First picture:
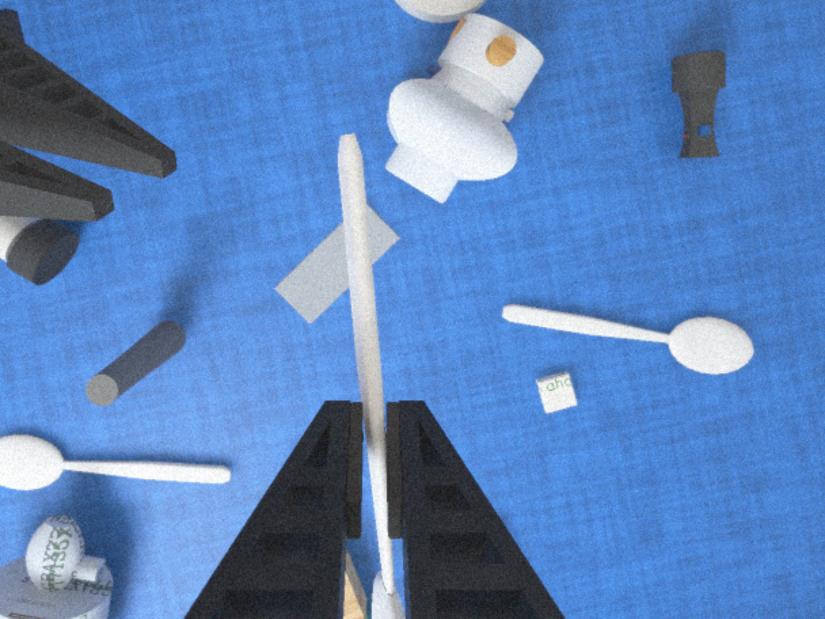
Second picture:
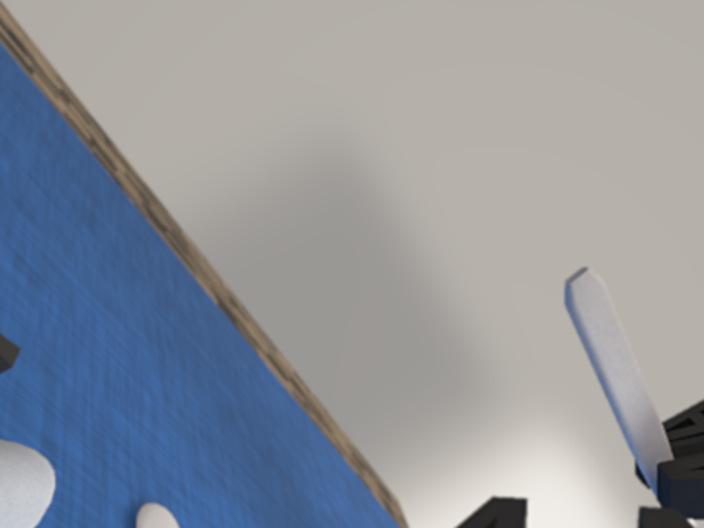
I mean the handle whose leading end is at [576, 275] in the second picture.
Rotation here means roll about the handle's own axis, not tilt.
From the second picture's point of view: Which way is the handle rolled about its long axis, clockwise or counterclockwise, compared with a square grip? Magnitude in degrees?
Counterclockwise, 16 deg
